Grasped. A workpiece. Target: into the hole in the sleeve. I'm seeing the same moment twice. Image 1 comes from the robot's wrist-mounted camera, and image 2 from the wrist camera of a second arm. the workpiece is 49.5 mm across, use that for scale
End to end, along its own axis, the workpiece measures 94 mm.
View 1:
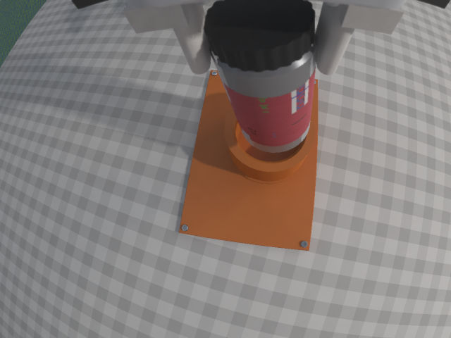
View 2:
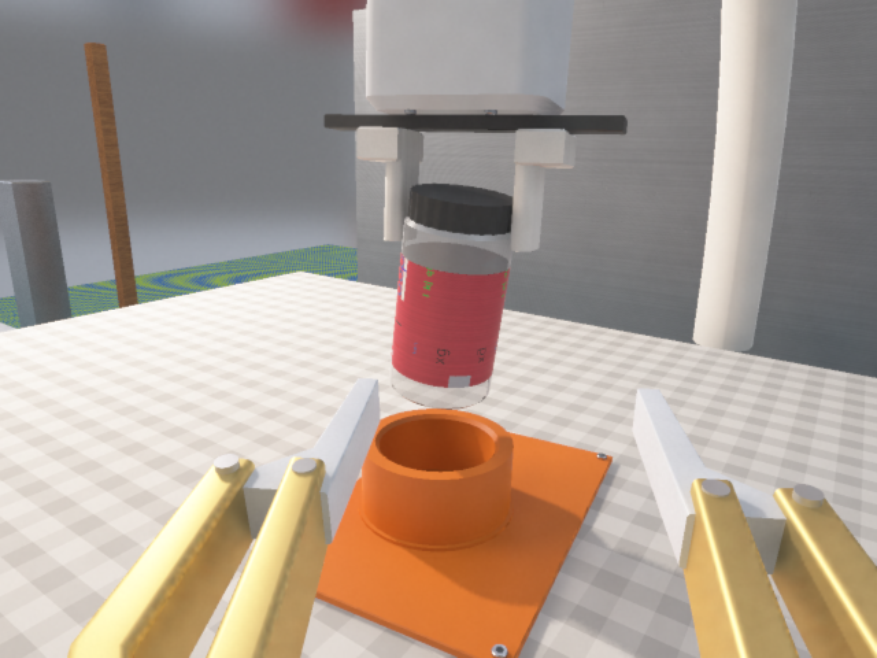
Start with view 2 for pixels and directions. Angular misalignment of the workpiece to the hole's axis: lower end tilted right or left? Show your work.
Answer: Lower end at [439, 385]
50 mm back along its center line: [451, 290]
If it were straight, that would be at [441, 286]
The difference has a component of 10.3 px right
At about 2.15 px/mm, that's 10.3 / 2.15 = 4.8 mm
Its tail end leans asin(4.8 / 50) = 6° that way, so its lower end points left
So: Left

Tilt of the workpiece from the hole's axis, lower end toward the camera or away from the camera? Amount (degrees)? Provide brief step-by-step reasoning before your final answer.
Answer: If it were straight, the workpiece would be seen about 68° from end-on
It's seen about 62° from end-on
Its tail end leans 68 - 62 = 6° toward the camera, so its lower end points away from the camera
So: Away, 6 degrees

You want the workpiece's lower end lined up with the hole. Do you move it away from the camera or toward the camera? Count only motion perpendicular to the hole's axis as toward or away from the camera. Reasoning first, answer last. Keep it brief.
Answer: View 2: lower end at [439, 385], hole at [437, 439]
View 1: lower end at [275, 121], hole at [269, 127]
Let g be the gap along the axis, d the offset away from view 2's camera, and s the offset to the right in view 2
s ≈ 0.2 mm
In view 2 it looks 26.2 mm out along the axis: 0.89 g + 0.46 d = 26.2
In view 1 it looks 4.5 mm out along the axis: 0.42 g - 0.81 d - 0.41 s = 4.5
Solving: g = 25.5 mm, d = 7.6 mm
So: Toward

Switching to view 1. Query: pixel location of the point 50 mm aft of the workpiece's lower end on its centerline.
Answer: [268, 77]

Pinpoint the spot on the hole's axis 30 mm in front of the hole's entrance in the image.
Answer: [271, 109]

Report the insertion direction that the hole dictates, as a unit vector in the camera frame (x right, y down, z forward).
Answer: [0.12, 0.27, 0.96]

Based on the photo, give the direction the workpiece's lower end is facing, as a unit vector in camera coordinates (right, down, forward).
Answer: [0.24, 0.32, 0.92]

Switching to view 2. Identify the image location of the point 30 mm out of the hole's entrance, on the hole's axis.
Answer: [438, 383]

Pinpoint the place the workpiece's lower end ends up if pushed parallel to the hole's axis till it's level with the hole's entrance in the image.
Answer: [438, 432]

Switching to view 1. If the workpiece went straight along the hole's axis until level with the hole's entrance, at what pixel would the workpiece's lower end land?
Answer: [273, 135]

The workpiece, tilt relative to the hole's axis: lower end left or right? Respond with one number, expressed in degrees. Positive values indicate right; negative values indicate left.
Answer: 8

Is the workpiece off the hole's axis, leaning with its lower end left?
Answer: No

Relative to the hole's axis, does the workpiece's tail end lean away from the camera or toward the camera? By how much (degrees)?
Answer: Away, 2 degrees

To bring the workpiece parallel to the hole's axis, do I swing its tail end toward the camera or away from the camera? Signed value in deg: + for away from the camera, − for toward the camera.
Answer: -2
